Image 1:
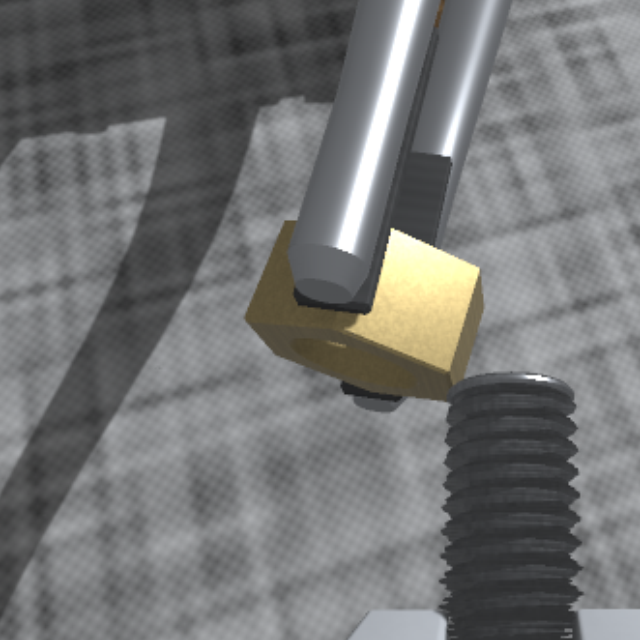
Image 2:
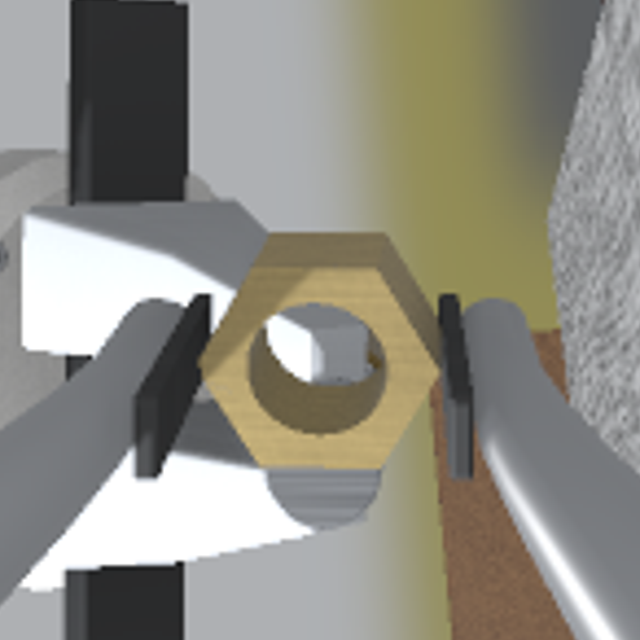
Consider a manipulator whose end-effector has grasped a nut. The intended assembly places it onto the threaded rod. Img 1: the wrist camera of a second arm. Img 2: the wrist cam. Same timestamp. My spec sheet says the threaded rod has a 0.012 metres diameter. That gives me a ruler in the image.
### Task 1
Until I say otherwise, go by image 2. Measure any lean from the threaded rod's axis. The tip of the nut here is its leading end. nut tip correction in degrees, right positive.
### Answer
-4.1

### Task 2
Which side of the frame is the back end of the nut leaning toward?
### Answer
Left

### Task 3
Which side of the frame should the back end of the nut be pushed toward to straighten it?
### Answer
Right

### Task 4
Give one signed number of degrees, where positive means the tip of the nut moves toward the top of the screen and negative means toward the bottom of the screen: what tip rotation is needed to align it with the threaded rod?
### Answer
-15.0

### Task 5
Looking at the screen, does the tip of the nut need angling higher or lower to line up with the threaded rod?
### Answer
Lower

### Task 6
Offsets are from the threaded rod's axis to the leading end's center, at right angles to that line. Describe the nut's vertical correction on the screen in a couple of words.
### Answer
Move it down

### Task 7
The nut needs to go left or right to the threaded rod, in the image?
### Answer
Left

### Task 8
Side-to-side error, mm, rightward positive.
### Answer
1.0 mm

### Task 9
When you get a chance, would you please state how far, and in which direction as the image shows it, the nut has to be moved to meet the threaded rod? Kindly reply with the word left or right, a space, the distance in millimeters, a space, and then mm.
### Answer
left 1.0 mm
